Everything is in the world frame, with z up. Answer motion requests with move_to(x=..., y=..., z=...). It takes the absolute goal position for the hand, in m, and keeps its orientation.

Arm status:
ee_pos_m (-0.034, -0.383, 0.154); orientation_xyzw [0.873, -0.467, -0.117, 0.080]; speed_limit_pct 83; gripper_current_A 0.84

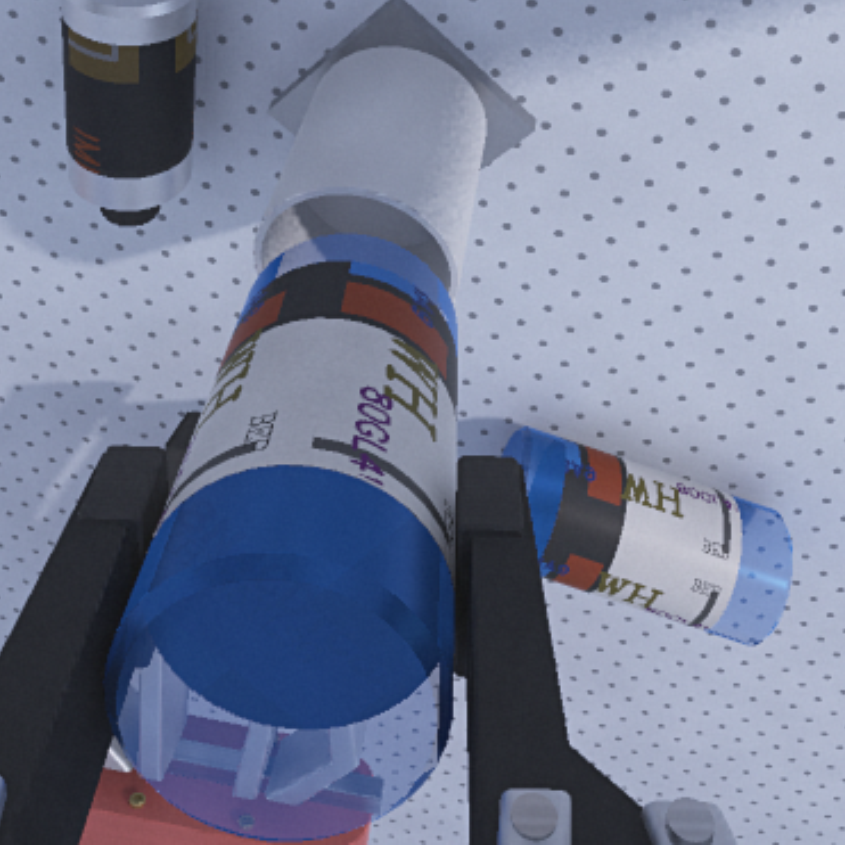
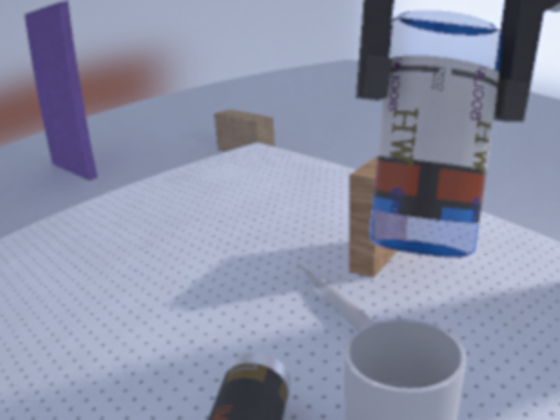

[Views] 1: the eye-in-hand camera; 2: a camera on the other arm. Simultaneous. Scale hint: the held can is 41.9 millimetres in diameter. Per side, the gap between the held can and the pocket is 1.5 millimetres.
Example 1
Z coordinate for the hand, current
0.154

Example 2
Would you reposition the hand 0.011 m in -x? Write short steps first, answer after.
Now at (-0.034, -0.383, 0.154)
Move by (-0.011, 0.000, 0.000)
x: -0.034 - 0.011 = -0.045
y: -0.383 + 0.000 = -0.383
z: 0.154 + 0.000 = 0.154
=> move_to(x=-0.045, y=-0.383, z=0.154)
